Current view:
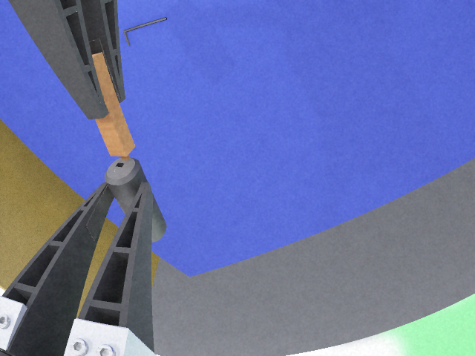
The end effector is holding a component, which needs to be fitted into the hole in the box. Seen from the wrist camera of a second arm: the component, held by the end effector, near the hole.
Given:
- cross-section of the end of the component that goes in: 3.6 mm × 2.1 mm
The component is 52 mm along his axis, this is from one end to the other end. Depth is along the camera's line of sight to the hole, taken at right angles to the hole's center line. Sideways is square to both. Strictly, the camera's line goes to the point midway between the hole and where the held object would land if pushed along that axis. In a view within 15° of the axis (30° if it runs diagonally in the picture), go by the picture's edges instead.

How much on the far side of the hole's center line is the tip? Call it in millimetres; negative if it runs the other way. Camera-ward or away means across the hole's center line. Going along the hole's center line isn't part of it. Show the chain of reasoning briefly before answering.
Tip at (126, 159), hole at (119, 164)
Gap along the axis ≈ 0.9 mm
Pushed straight in, it lands at (126, 160)
Its miss has a component of 0.8 px away from the camera
Scale that way ≈ 1.23 px/mm
Offset = 0.8 / 1.23 = 0.7 mm
=> 0.7

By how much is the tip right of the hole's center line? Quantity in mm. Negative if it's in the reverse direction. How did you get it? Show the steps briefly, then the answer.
Tip at (126, 159), hole at (119, 164)
Gap along the axis ≈ 0.9 mm
Pushed straight in, it lands at (126, 160)
Its miss has a component of 8.1 px right
Scale that way ≈ 2.03 px/mm
Offset = 8.1 / 2.03 = 4.0 mm
=> 4.0

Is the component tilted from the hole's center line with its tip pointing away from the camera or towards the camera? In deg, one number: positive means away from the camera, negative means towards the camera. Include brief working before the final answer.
If it were straight, the component would be seen about 54° from end-on
It's seen about 60° from end-on
Its rear end leans 60 - 54 = 6° away from the camera, so its tip points towards the camera
=> -6

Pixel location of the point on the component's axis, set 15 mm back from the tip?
(115, 133)

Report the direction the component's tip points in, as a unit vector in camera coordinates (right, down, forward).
[0.11, 0.75, 0.65]
